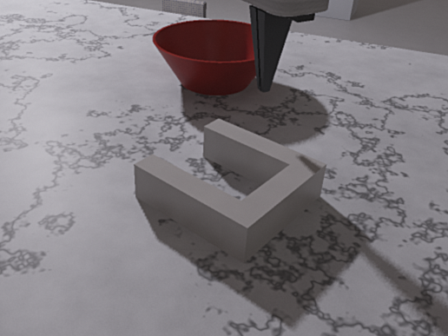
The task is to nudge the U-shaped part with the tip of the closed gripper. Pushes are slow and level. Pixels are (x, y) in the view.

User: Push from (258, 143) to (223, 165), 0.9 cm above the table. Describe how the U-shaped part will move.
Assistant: It slides, and turns counterclockwise by about 15° (seen from above).
